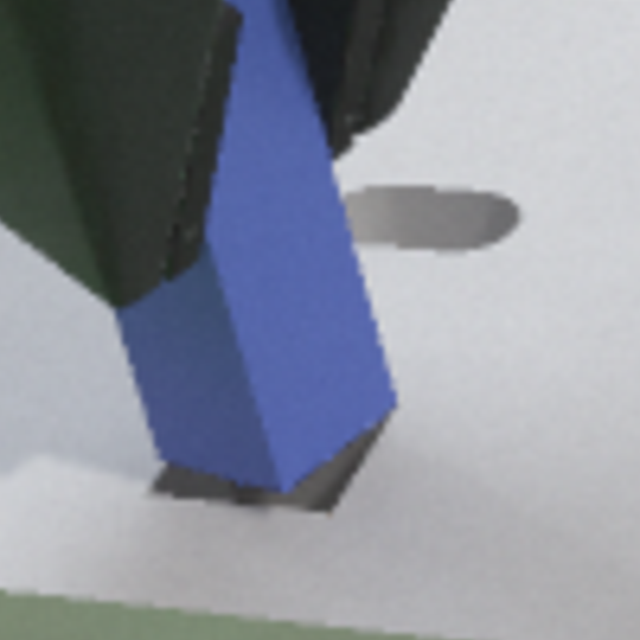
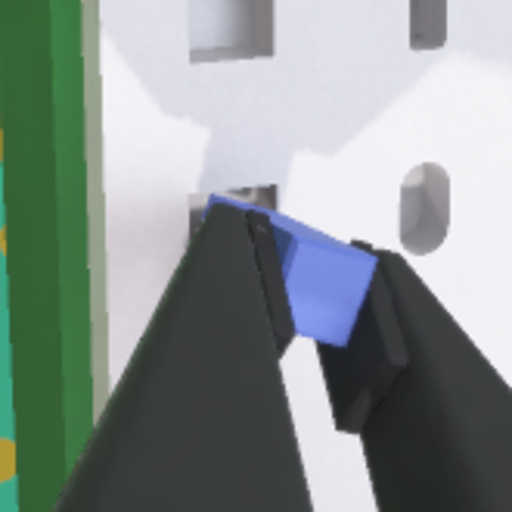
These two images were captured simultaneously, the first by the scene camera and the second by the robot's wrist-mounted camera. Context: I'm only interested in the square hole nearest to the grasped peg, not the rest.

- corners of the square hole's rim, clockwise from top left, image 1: (217, 386), (399, 404), (331, 514), (144, 494)
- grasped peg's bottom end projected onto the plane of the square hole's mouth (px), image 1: (283, 453)
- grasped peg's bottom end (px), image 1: (281, 440)
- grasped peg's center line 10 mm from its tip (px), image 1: (229, 265)
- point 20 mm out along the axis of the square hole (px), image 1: (216, 94)

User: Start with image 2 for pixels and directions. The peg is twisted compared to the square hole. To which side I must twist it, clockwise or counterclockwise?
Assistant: Counterclockwise

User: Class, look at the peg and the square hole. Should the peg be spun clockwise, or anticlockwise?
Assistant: anticlockwise
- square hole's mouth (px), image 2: (233, 233)

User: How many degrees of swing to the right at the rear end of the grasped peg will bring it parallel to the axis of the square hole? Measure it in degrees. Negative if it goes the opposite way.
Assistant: 0
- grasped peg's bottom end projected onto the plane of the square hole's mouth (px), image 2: (231, 239)
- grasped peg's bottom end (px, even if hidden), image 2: (233, 241)

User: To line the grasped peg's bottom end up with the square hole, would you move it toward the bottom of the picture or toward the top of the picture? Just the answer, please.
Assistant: up
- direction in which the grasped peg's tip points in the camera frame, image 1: [0.21, 0.82, 0.53]
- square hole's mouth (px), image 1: (273, 449)

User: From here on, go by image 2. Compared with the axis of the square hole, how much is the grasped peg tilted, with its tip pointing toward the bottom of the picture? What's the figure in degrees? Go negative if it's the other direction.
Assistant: 7

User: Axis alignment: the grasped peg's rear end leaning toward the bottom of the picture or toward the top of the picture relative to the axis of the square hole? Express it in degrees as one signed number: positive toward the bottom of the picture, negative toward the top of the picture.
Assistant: -7
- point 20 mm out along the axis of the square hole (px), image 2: (300, 298)
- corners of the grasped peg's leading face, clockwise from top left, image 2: (212, 198), (276, 216), (254, 284), (189, 266)
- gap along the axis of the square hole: 0.8 mm

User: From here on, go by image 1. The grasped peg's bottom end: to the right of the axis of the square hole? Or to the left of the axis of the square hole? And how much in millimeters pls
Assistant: 0.5 mm right

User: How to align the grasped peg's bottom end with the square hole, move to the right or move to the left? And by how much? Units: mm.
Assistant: 0.5 mm left
